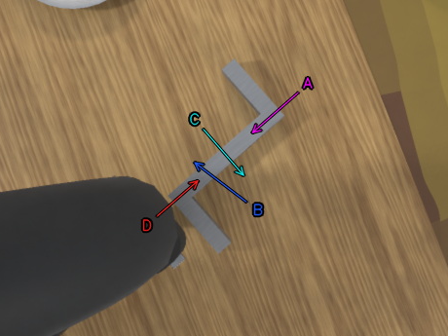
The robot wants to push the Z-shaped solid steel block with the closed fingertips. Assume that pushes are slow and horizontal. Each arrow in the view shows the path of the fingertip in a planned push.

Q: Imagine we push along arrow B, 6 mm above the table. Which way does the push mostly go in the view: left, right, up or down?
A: left

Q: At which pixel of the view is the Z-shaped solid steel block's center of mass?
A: [226, 155]

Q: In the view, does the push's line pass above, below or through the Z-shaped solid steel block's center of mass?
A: Below it

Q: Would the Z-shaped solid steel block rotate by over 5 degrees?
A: Yes.
